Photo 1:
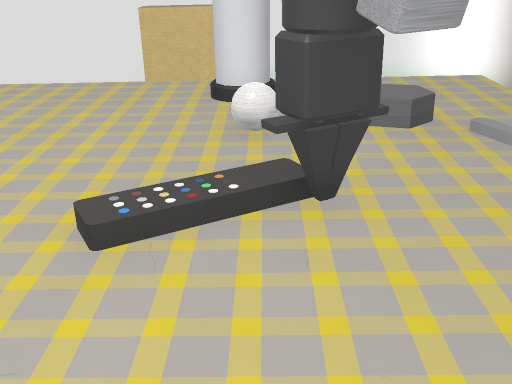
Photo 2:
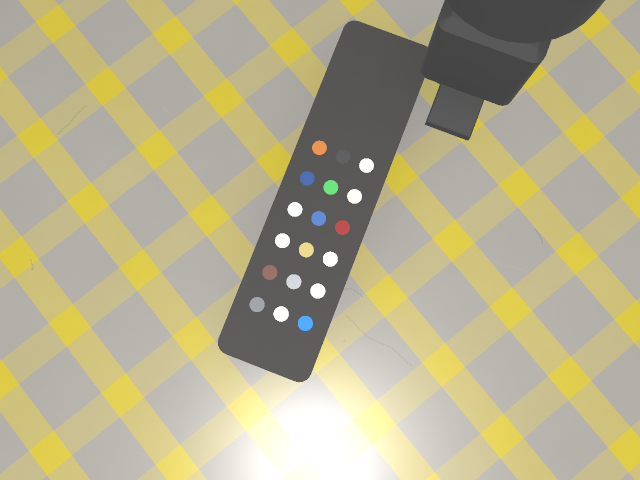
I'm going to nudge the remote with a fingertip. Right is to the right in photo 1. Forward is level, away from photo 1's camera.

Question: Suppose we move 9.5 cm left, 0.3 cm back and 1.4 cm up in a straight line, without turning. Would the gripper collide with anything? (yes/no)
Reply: yes
